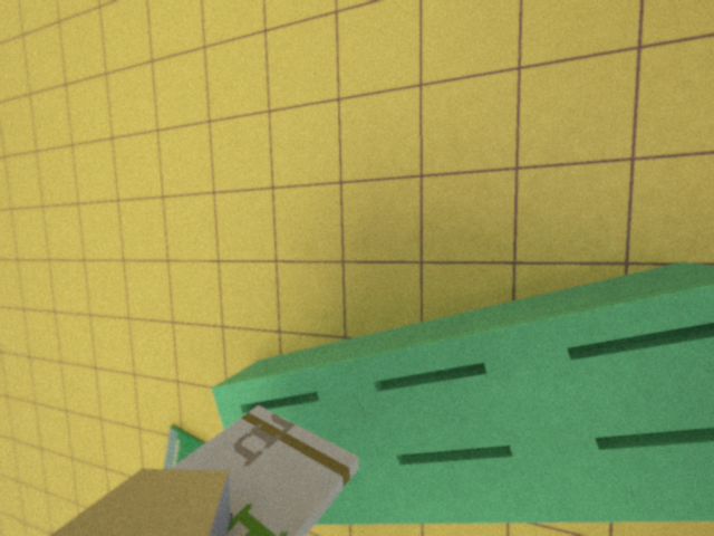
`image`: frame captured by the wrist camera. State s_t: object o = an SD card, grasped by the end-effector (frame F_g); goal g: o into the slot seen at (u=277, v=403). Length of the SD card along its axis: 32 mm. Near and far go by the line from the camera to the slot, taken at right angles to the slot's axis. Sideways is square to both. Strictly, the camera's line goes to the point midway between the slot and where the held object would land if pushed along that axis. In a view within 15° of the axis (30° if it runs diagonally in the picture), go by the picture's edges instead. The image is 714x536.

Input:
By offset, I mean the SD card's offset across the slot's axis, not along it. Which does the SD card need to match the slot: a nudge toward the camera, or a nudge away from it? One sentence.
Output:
It needs a nudge away from the camera.

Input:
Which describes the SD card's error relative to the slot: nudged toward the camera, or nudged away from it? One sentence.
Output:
It's nudged toward the camera.

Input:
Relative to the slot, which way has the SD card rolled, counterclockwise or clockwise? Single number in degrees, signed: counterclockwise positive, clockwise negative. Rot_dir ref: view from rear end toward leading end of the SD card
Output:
-19

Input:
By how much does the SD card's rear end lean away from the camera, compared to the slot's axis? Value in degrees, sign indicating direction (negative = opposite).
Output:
18

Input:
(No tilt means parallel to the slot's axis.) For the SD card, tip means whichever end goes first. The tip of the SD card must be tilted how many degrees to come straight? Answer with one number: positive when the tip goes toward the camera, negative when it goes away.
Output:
-18°
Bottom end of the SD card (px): (303, 432)
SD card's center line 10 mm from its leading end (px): (258, 474)
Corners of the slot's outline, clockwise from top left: (239, 405), (317, 391), (320, 401), (242, 413)
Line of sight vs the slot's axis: 43°
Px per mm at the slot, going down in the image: 4.0

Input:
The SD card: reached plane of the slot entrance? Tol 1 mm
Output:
No
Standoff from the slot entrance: 19.8 mm
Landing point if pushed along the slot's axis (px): (344, 384)
